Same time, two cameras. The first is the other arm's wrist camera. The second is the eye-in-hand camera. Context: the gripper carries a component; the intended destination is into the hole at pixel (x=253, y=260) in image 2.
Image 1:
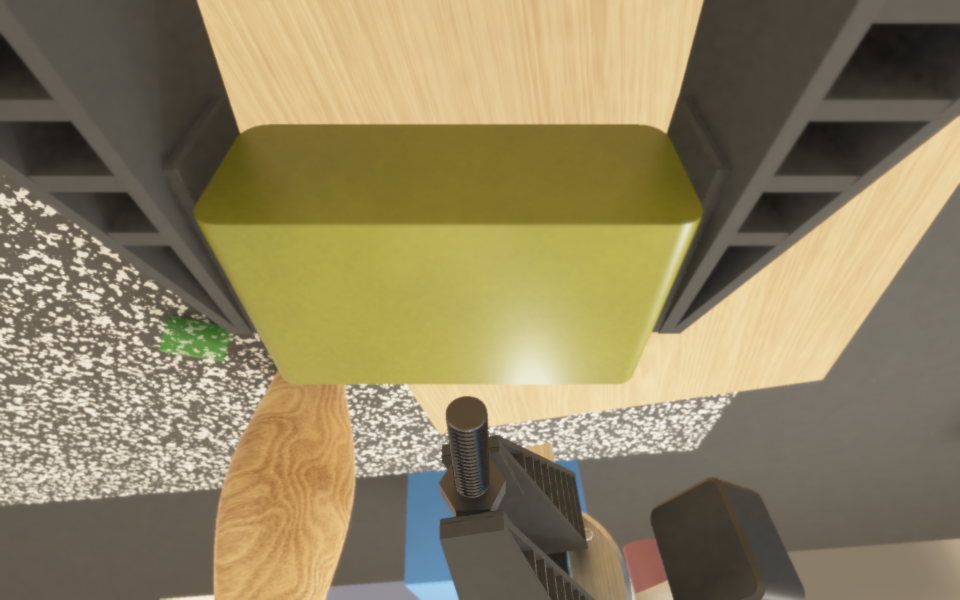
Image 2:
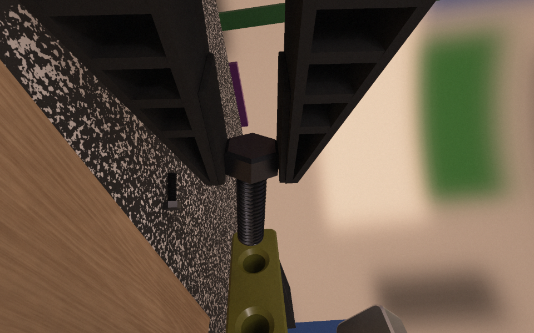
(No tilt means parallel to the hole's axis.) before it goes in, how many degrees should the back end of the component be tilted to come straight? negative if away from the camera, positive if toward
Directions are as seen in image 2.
-2.8°
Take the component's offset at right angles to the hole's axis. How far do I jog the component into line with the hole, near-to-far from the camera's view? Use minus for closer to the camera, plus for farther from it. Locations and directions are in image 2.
+11.5 mm
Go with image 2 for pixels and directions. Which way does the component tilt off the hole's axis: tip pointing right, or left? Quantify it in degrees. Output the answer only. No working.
Left, 6.5°
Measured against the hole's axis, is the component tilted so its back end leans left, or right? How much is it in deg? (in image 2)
Right, 6.5°
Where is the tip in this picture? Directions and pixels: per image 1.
(466, 412)
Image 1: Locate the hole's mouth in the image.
(403, 332)
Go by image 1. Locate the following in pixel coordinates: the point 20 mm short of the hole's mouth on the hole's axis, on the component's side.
(413, 388)
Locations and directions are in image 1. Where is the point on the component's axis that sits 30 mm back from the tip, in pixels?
(472, 478)
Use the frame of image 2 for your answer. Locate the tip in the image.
(250, 236)
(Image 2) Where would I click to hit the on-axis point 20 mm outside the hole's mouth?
(248, 229)
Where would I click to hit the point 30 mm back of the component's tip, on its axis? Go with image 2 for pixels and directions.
(251, 170)
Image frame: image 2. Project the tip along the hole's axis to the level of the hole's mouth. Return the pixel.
(257, 281)
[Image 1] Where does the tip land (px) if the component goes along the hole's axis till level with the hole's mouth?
(463, 339)
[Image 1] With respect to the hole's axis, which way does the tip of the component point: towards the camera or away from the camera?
Away
